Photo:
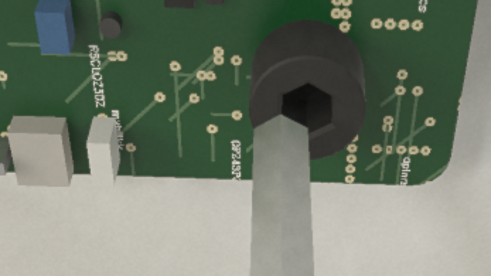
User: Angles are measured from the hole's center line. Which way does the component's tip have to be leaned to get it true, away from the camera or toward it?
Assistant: Toward
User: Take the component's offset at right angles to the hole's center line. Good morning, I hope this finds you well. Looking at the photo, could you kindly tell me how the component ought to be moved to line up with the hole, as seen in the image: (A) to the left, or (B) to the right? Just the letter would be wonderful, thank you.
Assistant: B
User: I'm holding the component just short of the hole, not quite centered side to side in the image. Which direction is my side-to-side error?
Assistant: Leftward.
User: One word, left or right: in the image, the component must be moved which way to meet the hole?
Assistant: right
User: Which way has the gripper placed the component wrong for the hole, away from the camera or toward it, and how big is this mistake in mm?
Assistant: Toward the camera, 4.7 mm.
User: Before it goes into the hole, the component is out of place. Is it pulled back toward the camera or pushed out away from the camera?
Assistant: Pulled back
